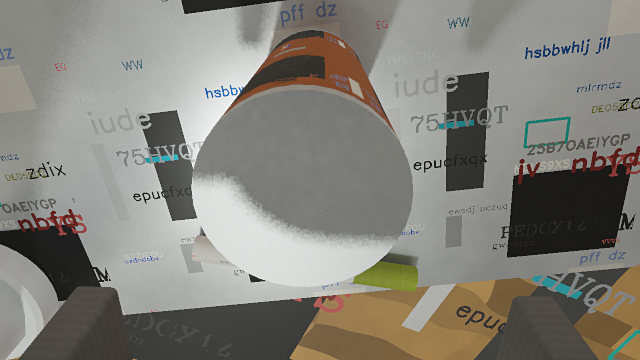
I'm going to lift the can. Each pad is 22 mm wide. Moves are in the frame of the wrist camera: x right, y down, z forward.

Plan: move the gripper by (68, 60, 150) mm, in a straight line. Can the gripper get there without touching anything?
Yes.

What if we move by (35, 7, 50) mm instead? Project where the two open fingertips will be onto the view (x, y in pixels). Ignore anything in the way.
(282, 296) and (535, 302)

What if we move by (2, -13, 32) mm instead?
(178, 252) and (466, 258)
